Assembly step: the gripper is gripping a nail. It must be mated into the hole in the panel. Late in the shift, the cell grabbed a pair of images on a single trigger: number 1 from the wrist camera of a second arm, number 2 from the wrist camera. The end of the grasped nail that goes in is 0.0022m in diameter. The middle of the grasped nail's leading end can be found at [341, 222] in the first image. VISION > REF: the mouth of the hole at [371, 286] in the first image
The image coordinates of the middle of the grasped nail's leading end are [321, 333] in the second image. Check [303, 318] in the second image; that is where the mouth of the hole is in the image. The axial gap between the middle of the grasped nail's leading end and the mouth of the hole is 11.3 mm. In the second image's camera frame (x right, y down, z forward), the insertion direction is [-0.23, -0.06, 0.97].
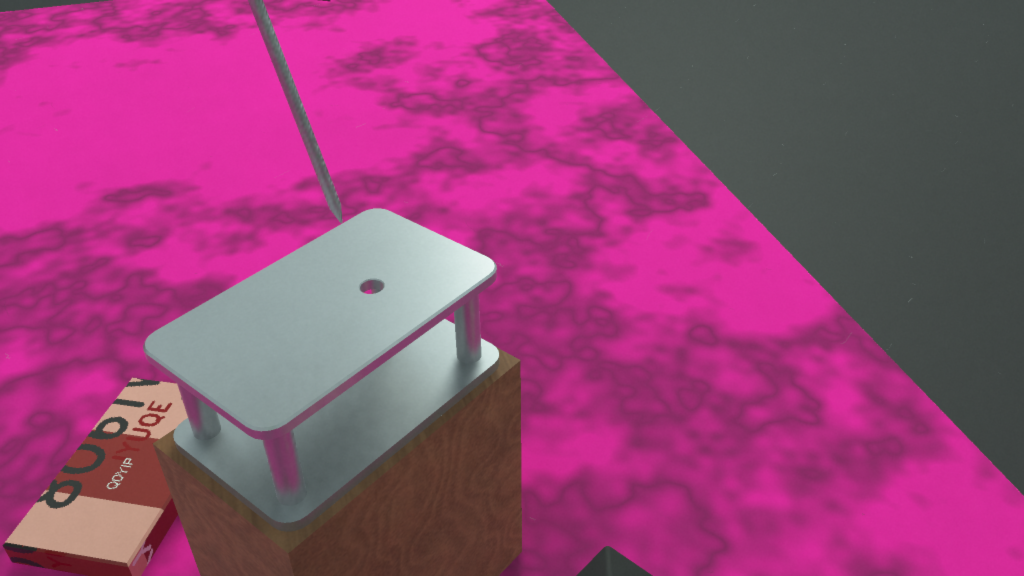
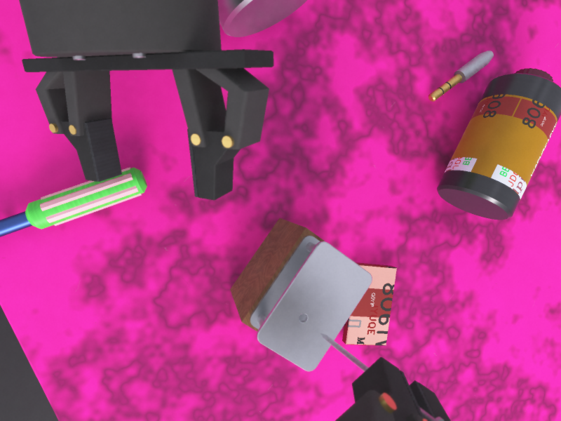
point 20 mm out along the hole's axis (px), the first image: [359, 191]
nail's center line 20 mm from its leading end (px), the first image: [301, 119]
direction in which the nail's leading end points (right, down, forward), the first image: [0.24, 0.83, 0.51]
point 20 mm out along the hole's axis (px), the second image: [317, 334]
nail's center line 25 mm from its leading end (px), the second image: [356, 361]
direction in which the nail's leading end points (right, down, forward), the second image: [-0.45, -0.13, 0.88]
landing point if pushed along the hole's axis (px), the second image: [313, 324]
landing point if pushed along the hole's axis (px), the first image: [349, 274]
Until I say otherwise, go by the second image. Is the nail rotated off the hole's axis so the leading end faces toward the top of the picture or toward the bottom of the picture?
up
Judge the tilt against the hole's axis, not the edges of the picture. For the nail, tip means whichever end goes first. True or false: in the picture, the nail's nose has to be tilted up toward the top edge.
False
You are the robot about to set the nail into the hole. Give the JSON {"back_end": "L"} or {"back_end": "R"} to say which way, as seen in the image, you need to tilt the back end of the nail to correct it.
{"back_end": "L"}
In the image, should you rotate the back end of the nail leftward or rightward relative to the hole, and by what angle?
Leftward, 13°
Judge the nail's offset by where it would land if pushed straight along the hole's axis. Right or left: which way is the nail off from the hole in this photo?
It's off to the right.
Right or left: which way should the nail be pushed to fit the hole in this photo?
It should be pushed to the left.
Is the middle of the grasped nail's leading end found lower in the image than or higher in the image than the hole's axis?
lower
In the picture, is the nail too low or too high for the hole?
It's too low in the picture.
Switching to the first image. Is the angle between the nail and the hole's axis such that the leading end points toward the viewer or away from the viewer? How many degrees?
8 degrees toward
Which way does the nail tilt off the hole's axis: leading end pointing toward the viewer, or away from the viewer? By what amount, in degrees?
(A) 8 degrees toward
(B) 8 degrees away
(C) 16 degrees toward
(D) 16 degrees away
A
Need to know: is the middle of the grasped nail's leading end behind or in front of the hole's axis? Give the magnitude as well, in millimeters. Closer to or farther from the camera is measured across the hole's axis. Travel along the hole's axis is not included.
5 mm behind
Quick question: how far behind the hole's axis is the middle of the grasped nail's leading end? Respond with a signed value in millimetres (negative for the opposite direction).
5
